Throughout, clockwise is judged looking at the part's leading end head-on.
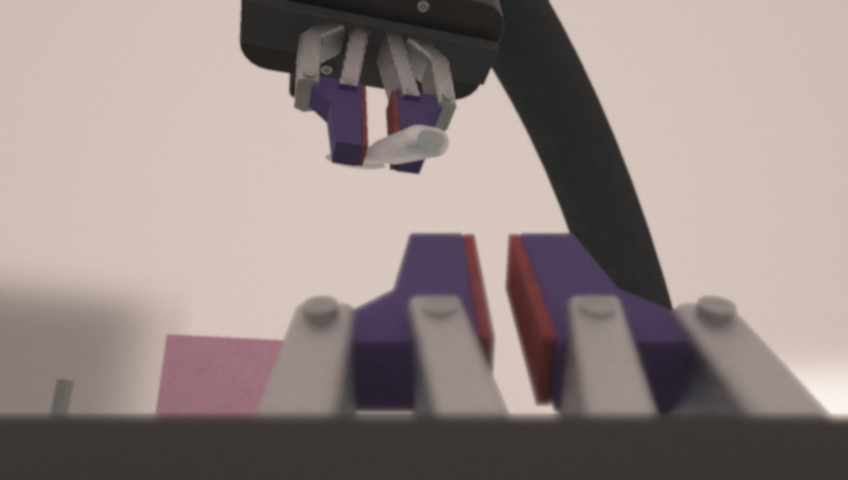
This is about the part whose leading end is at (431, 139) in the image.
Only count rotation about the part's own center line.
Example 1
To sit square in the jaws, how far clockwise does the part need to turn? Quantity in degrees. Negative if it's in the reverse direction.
-2
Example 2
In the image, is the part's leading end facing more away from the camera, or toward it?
Toward
